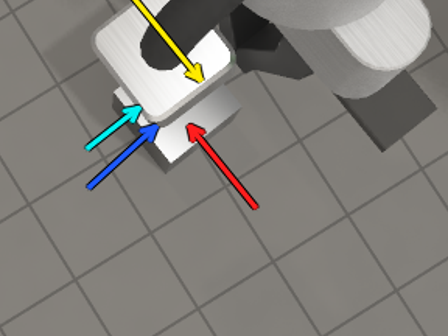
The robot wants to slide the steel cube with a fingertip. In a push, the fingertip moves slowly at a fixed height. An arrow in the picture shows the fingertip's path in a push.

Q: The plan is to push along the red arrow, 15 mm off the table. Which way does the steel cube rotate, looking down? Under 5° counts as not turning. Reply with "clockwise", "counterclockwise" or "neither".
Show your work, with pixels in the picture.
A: The push goes from (255, 206) to (189, 126).
In the picture, it goes mostly up.
The center of mass is at (174, 107).
The push's line passes through the center of mass.
Pushing up, through the center of mass, slides it with almost no turn.
Answer: neither
